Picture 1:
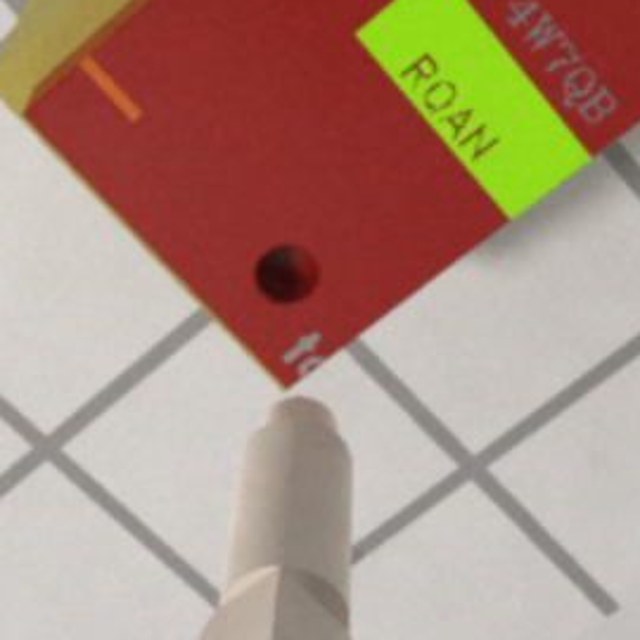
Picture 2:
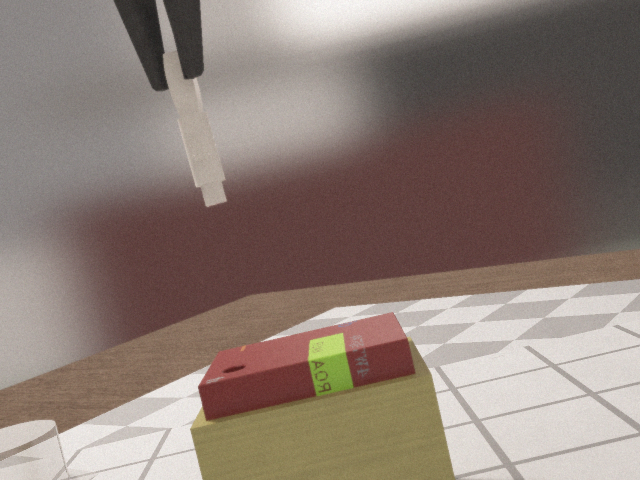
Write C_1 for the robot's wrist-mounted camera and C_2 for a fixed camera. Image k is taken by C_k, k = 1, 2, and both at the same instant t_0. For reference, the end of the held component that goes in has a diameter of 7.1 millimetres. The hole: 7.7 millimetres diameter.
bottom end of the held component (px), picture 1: (299, 428)
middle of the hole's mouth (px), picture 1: (287, 275)
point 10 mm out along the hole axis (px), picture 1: (287, 309)
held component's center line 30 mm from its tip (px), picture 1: (283, 620)
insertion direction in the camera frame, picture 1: [0.00, -0.50, 0.87]
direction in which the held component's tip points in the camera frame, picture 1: [0.05, -0.50, 0.87]
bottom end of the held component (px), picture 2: (216, 203)
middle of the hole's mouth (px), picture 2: (234, 368)
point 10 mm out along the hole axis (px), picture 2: (227, 339)
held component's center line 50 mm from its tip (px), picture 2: (175, 57)
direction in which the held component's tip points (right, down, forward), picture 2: [0.26, 0.96, 0.05]
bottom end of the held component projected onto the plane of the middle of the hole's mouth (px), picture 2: (254, 360)
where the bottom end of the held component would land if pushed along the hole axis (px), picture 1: (296, 211)
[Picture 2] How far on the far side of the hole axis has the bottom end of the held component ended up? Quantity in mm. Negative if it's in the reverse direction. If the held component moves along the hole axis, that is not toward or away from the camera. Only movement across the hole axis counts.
4.7
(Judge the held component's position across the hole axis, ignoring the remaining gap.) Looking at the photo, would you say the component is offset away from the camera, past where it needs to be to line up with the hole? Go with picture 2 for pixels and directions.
Yes
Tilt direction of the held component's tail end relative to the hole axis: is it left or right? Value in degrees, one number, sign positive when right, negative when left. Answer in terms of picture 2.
-2
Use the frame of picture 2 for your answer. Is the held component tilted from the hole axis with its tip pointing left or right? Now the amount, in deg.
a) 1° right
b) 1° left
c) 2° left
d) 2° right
d
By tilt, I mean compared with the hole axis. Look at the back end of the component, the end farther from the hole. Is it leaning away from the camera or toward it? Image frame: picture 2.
Away
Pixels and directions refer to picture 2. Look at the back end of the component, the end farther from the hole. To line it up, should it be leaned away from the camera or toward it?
Toward it
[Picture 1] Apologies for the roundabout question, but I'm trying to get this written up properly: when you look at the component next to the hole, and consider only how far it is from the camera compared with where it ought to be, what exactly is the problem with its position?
It's too close to the camera
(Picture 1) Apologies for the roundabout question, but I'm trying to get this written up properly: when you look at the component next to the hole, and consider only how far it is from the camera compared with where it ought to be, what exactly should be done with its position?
Move it farther from the camera
